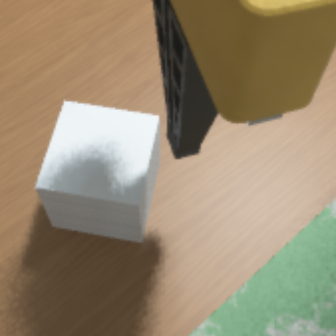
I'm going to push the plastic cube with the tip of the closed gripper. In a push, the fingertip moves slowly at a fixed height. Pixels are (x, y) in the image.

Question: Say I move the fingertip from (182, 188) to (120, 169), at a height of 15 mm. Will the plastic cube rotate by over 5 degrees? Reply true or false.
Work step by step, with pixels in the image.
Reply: In the image, it goes mostly left.
The center of mass is at (104, 173). Projected to the push's height, it's at (105, 181).
The push's line passes above the center of mass.
Pushing left, above the center of mass, turns it counterclockwise.
Answer: true
